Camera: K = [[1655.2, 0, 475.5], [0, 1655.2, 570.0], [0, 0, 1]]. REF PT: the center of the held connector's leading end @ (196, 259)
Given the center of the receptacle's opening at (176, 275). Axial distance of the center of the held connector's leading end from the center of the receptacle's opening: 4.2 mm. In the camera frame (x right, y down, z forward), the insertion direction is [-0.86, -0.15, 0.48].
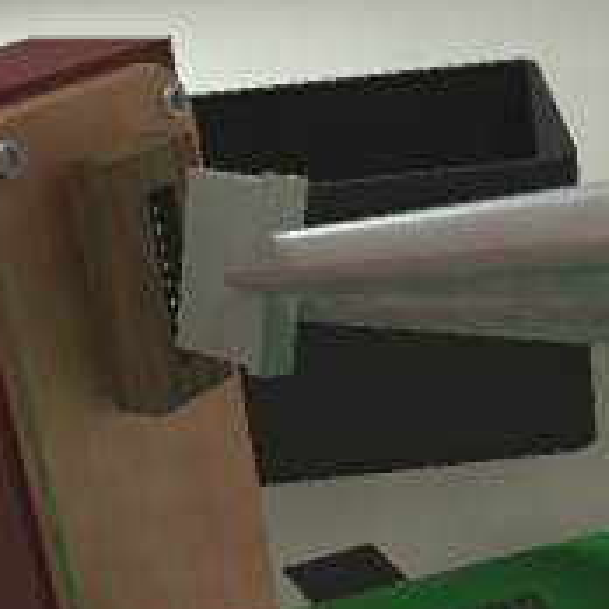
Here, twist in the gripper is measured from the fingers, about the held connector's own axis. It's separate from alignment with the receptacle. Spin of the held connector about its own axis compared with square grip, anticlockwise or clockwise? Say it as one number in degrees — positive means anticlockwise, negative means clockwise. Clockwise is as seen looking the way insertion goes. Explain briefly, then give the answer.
Across its leading end, its midline runs from (190, 347) to (201, 169)
Square in the fingers, that would run from (169, 343) to (222, 175)
So it's rolled about 18° anticlockwise
Final answer: 18

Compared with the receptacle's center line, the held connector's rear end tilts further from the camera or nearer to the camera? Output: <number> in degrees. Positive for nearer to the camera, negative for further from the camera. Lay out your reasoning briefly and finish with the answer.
If it were straight, the held connector would be seen about 50° from end-on
It's seen about 39° from end-on
Its rear end leans 50 - 39 = 11° nearer to the camera, so its leading end points further from the camera
Final answer: 11

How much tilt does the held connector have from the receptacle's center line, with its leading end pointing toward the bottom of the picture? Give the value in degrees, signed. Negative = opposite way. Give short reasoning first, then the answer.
Leading end at (196, 259)
10 mm back along its center line: (246, 269)
If it were straight, that would be at (257, 264)
The difference has a component of 6.1 px toward the bottom of the picture
At about 7.99 px/mm, that's 6.1 / 7.99 = 0.8 mm
Its rear end leans asin(0.8 / 10) = 5° that way, so its leading end points toward the top of the picture
Final answer: -5

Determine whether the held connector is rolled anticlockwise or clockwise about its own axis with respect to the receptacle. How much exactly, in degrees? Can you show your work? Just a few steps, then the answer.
Across its leading end, its midline runs from (190, 347) to (201, 169)
Matched to the receptacle, that would run from (211, 343) to (180, 171)
So it's rolled about 17° clockwise
Final answer: clockwise, 17°

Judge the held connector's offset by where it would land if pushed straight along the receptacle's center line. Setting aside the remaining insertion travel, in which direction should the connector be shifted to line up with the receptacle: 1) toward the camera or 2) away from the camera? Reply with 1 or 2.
2
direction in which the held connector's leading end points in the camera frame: [-0.74, -0.24, 0.63]
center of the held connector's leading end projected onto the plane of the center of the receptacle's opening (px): (171, 257)
